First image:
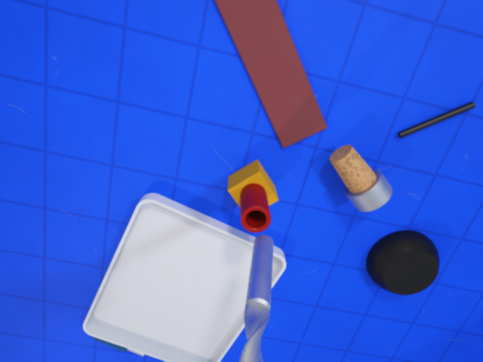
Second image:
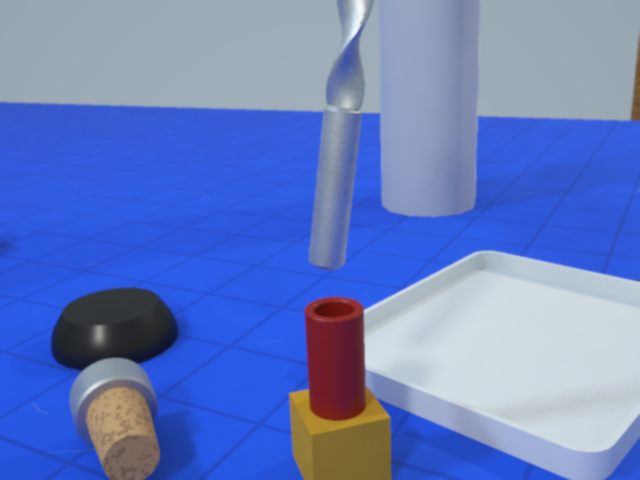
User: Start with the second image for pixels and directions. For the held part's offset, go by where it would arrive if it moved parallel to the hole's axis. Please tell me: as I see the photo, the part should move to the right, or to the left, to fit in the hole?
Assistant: To the right
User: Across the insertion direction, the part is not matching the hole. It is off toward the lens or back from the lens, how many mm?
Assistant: Back from the lens, 8.9 mm.
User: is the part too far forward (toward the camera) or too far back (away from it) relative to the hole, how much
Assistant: too far back, 8.9 mm
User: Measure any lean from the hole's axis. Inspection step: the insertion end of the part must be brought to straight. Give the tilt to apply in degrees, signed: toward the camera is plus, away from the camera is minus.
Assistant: -2°
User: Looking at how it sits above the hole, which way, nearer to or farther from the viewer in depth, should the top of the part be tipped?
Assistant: Toward the viewer
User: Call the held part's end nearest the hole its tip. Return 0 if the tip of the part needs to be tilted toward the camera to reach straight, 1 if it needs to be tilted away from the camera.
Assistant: 1
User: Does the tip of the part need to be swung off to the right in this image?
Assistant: Yes.
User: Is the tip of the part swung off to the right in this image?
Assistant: No.
